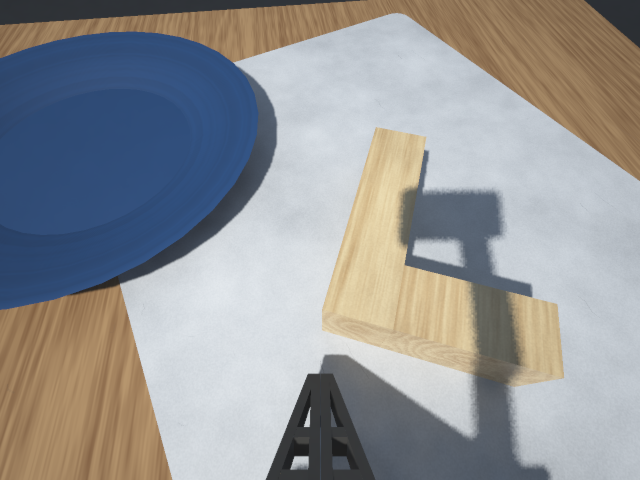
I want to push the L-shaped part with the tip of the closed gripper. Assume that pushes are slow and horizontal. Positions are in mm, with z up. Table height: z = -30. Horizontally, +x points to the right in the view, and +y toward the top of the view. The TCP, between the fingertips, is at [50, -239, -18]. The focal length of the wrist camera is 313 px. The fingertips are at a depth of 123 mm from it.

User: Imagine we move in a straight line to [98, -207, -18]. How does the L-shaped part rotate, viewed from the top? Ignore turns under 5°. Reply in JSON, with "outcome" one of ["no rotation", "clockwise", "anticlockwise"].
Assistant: {"outcome": "anticlockwise"}
